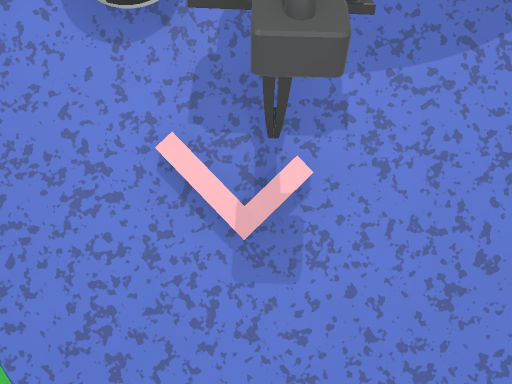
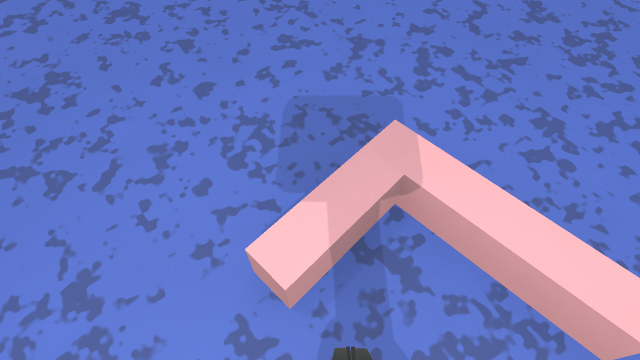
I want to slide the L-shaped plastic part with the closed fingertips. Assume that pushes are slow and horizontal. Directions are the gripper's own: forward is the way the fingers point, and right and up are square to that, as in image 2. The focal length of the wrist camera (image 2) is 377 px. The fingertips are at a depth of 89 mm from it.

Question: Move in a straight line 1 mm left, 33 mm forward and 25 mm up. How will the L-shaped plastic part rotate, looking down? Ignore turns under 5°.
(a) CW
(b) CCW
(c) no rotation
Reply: a
